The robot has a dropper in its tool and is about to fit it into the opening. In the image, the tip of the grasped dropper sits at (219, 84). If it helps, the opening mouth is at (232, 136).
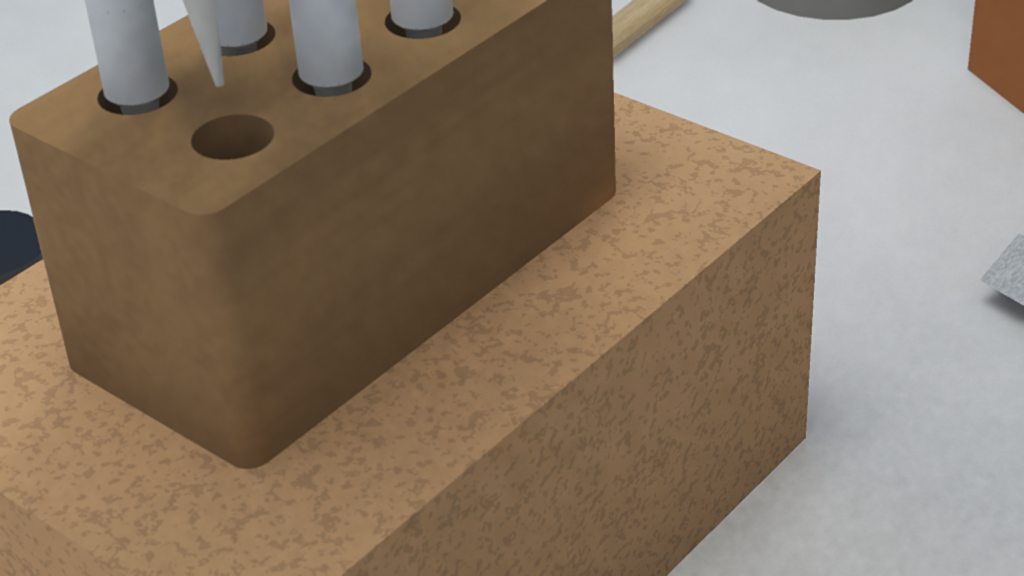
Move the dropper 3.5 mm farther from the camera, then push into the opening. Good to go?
Not yet. That move goes the wrong way. Swing the dropper's tail end 4° right and 10° closer to the camera, pivoting on its tip. Shift the dropper 3.5 mm closer to the camera. Then push it straight in.
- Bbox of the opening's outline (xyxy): [190, 114, 274, 159]
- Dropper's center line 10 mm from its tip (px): (204, 21)
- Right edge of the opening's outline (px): (274, 130)
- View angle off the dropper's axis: 70°
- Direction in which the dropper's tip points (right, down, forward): [0.15, 0.87, 0.47]
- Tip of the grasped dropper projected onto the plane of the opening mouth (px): (226, 125)
